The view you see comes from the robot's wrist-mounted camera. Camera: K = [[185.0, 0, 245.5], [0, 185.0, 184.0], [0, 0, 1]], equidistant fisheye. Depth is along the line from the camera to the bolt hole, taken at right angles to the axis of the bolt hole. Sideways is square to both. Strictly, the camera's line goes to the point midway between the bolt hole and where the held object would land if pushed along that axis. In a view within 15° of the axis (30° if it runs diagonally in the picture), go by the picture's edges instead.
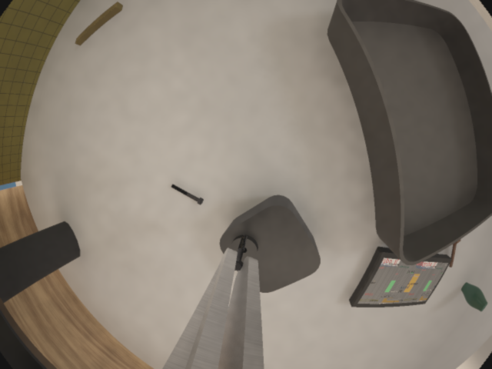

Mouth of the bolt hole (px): (243, 250)
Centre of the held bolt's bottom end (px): (244, 236)
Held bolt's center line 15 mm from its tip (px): (240, 252)
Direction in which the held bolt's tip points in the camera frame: [0.13, -0.20, 0.97]
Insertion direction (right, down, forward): [0.19, -0.17, 0.97]
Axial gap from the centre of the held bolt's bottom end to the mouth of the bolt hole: 1.1 mm
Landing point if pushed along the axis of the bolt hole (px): (245, 236)
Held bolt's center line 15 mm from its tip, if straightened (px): (238, 251)

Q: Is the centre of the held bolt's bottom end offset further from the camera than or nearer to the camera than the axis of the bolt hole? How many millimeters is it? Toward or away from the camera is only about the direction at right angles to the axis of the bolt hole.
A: 8.5 mm nearer

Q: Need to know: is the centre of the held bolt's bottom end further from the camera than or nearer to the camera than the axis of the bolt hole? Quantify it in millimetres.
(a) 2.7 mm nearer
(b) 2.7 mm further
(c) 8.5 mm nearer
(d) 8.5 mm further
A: c

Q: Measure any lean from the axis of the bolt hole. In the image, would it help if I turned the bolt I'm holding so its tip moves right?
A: Yes

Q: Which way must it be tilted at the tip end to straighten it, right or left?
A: right
